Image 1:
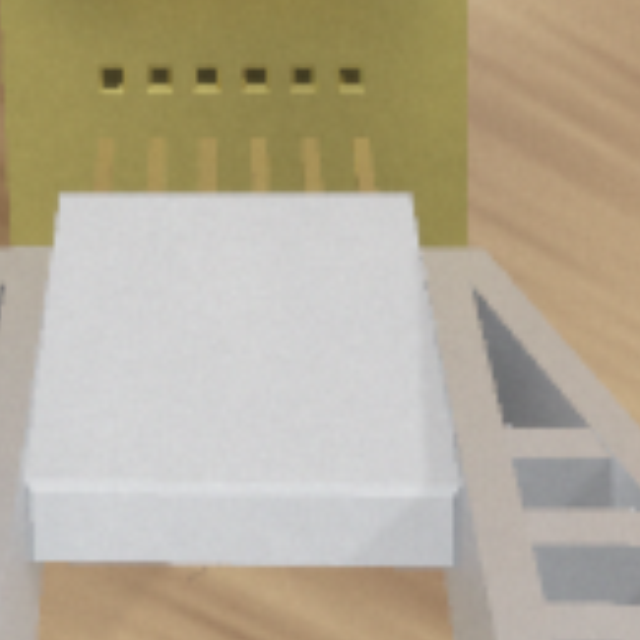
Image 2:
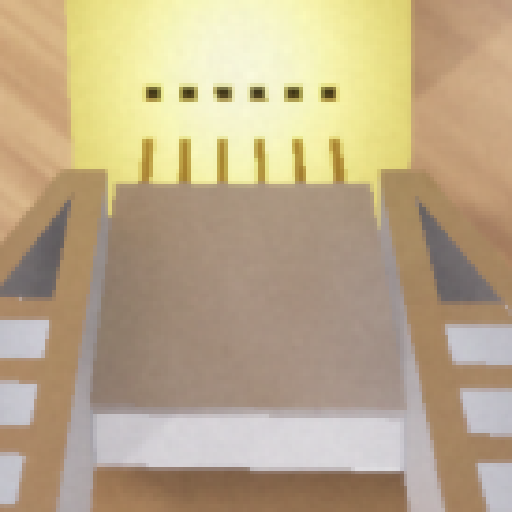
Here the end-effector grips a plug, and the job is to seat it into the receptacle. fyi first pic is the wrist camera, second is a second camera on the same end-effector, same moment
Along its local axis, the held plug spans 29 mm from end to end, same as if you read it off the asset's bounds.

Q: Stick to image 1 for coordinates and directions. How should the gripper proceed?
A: It's lined up and straight, so push it straight in.
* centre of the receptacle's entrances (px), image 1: (231, 79)
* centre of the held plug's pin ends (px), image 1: (233, 145)
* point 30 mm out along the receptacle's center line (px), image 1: (238, 430)
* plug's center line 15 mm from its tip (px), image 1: (237, 316)
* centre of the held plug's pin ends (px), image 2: (241, 142)
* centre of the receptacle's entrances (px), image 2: (240, 92)
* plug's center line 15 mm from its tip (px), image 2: (244, 276)
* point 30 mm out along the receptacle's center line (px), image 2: (247, 367)
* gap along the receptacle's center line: 6.9 mm
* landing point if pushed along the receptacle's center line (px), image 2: (240, 91)
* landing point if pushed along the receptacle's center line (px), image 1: (231, 80)

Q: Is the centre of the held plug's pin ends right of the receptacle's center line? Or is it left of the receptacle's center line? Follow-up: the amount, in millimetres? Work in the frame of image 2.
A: 0.0 mm

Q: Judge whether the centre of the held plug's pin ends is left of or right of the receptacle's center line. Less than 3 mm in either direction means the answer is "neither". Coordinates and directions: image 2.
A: neither
